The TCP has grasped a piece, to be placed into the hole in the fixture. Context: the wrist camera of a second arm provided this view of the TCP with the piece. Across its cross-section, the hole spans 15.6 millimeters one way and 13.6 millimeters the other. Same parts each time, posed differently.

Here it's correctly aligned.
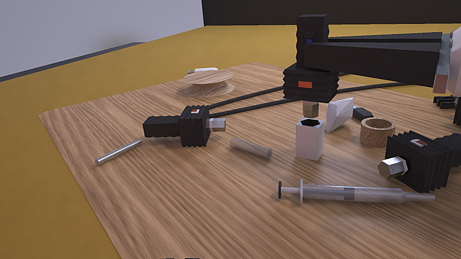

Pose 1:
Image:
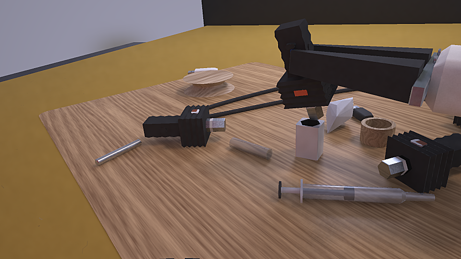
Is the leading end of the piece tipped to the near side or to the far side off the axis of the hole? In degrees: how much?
far side, 9°
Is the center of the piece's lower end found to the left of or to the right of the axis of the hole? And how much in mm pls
right, 4.7 mm
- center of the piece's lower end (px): (316, 116)
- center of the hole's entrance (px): (310, 122)

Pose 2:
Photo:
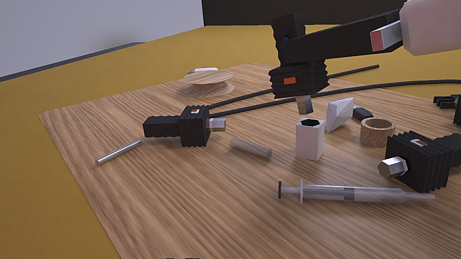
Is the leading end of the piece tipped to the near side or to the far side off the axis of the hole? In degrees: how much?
near side, 7°
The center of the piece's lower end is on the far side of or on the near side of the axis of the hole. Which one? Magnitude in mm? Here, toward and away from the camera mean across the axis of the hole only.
far side, 0.3 mm
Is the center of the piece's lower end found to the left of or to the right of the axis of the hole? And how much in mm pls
left, 3.5 mm
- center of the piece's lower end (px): (306, 112)
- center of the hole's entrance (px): (310, 122)

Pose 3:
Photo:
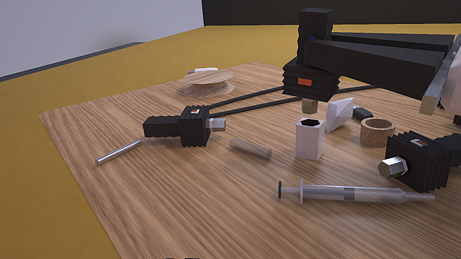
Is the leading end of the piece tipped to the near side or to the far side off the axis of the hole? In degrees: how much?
far side, 6°
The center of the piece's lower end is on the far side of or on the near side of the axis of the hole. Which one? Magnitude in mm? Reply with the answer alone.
near side, 2.7 mm
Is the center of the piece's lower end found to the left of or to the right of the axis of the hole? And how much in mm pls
left, 1.1 mm
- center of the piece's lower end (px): (309, 111)
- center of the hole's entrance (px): (310, 122)

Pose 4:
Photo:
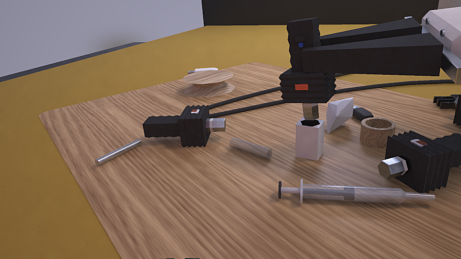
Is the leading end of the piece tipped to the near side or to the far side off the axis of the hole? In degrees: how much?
near side, 2°
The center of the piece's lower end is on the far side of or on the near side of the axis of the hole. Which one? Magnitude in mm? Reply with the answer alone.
far side, 1.4 mm
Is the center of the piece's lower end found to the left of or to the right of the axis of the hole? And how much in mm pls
right, 0.7 mm
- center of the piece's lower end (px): (311, 117)
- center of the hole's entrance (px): (310, 122)

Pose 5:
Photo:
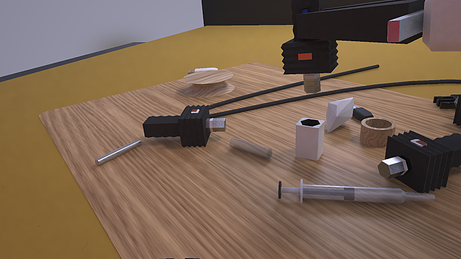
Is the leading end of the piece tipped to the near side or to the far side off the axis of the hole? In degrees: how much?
near side, 2°
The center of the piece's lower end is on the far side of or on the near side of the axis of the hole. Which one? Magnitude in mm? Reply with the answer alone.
far side, 1.6 mm
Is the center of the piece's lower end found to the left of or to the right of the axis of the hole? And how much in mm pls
right, 1.1 mm
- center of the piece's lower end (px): (312, 91)
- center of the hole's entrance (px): (310, 122)

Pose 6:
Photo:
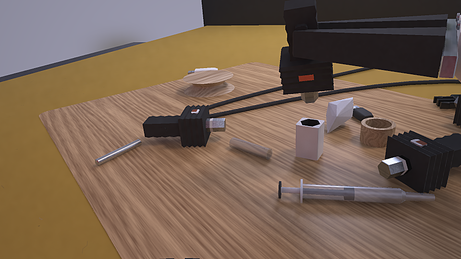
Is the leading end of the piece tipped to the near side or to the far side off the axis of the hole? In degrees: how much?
far side, 20°
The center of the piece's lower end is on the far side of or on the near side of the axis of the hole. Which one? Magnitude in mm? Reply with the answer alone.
near side, 5.0 mm
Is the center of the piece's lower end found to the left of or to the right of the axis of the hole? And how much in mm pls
left, 0.7 mm
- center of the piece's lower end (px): (310, 98)
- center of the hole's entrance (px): (310, 122)

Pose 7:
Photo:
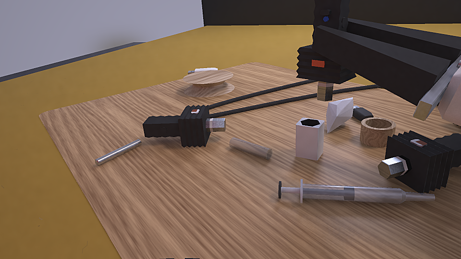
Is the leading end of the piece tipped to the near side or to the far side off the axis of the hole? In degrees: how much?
near side, 3°
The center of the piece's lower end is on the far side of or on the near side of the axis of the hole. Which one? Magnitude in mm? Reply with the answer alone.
near side, 0.1 mm
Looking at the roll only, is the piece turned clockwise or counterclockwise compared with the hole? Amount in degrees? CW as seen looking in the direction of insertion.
clockwise, 11°
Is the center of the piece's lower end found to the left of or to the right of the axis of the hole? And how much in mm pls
right, 10.7 mm
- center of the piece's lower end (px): (324, 99)
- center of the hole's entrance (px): (310, 122)
